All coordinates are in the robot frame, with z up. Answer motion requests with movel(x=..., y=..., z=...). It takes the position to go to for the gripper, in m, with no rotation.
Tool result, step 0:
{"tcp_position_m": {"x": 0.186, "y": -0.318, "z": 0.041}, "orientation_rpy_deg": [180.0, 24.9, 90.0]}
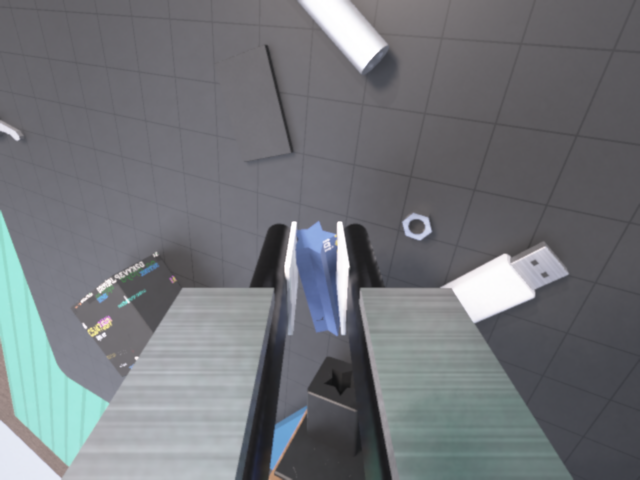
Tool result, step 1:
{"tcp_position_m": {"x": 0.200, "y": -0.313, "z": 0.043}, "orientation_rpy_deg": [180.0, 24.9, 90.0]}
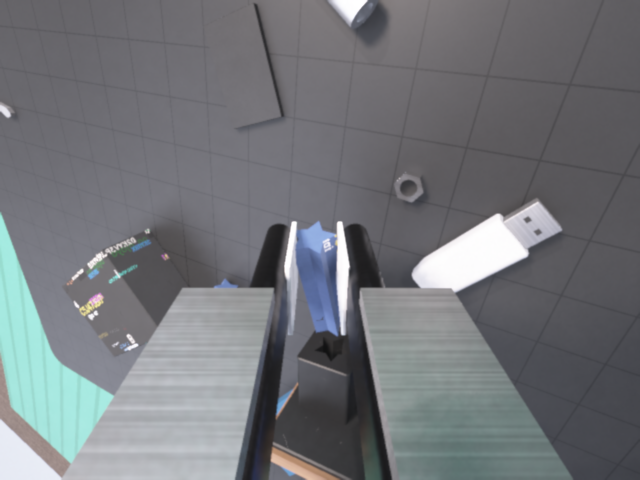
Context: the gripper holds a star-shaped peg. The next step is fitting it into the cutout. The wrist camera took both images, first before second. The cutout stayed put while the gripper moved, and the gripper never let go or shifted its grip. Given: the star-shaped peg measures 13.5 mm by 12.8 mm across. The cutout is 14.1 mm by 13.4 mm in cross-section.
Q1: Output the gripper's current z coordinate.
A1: 0.043 m

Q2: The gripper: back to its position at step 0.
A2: movel(x=0.186, y=-0.318, z=0.041)
